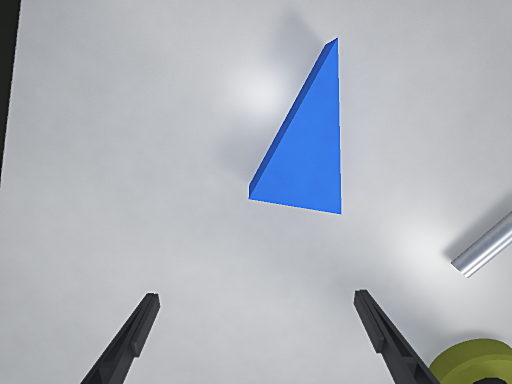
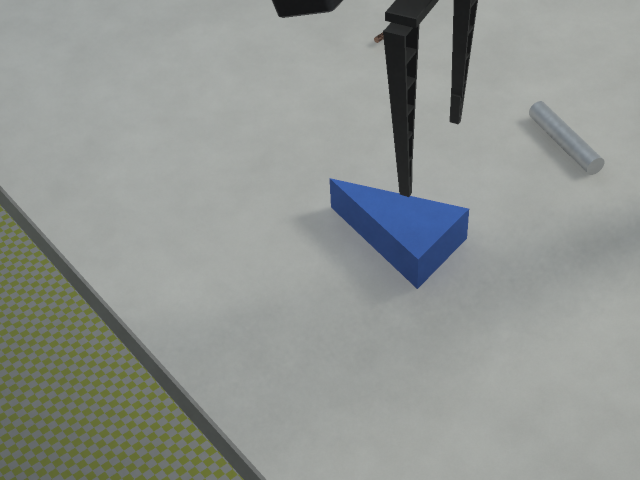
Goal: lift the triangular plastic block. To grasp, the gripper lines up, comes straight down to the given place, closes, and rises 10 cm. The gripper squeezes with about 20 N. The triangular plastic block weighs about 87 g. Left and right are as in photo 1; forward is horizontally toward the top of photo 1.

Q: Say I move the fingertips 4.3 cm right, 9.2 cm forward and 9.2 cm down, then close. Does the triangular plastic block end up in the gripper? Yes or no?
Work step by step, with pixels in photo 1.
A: Open fingertips: [266, 55] and [394, 53]
Their height above the table: 2.6 cm
Way in: clear.
The fingers overlap it by 0.4 cm from their tips.
Width at the pads: 0.6 cm
Once gripped, the pads press on it about 15° from head-on.
Weight: about 87 g
Center of mass: [304, 152], 6.0 cm horizontally from the middle of where it's gripped
The pads can hold that.
Answer: Yes
